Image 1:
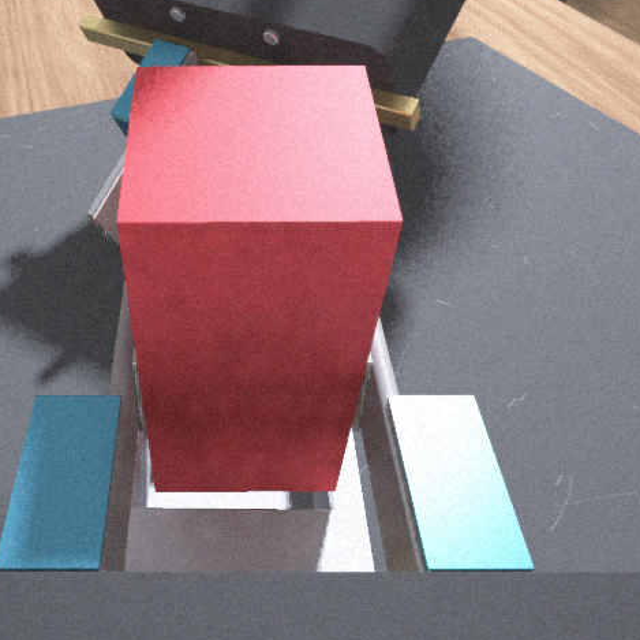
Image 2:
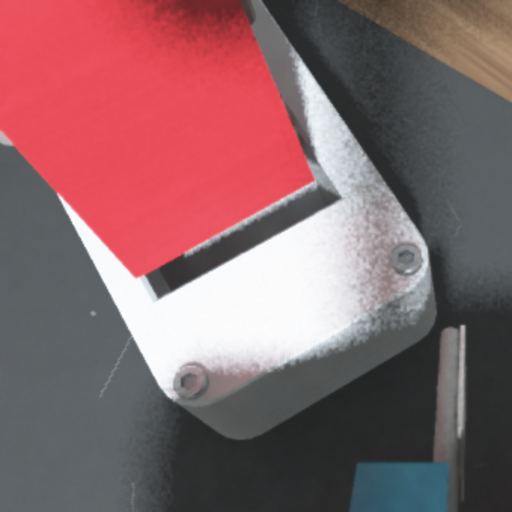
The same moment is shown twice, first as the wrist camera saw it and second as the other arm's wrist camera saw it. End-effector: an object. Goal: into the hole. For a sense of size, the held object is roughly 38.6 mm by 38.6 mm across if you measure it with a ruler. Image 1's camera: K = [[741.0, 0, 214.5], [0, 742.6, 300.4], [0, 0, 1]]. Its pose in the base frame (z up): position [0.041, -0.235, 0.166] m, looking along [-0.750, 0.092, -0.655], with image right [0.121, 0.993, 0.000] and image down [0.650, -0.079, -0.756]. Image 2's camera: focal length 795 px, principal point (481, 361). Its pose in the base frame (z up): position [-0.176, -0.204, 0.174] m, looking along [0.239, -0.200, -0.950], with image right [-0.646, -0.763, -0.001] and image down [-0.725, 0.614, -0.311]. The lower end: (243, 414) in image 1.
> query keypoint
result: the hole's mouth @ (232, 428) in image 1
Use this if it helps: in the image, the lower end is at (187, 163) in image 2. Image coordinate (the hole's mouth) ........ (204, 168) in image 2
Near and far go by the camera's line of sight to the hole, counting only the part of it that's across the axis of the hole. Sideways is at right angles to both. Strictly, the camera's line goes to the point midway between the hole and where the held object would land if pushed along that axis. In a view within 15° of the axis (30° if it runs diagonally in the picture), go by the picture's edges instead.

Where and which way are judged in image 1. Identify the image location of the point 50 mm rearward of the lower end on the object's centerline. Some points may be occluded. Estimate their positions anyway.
(249, 264)
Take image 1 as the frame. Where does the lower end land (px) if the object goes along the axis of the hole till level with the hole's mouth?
(242, 427)
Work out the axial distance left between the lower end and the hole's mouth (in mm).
4.4 mm
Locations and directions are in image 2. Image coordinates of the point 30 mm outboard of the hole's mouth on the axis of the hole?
(146, 73)
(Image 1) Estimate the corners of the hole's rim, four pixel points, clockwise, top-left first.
(150, 363), (313, 365), (330, 507), (134, 504)
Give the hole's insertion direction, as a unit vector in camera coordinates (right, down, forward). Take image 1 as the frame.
[0.00, 0.76, 0.66]
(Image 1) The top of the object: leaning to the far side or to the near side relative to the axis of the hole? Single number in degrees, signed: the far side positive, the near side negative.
-8
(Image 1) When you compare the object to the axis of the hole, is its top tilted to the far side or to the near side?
near side
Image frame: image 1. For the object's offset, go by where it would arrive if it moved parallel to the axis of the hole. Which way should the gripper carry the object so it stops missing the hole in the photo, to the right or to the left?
It should carry it to the left.
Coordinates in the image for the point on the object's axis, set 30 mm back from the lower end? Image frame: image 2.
(114, 48)
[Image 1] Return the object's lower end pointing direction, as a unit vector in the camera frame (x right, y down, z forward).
[0.01, 0.66, 0.75]
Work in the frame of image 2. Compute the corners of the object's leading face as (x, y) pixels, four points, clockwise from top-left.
(65, 147), (232, 62), (315, 180), (135, 279)
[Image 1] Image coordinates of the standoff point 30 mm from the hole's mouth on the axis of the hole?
(234, 336)
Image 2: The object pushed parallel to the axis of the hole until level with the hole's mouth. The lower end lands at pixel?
(194, 175)
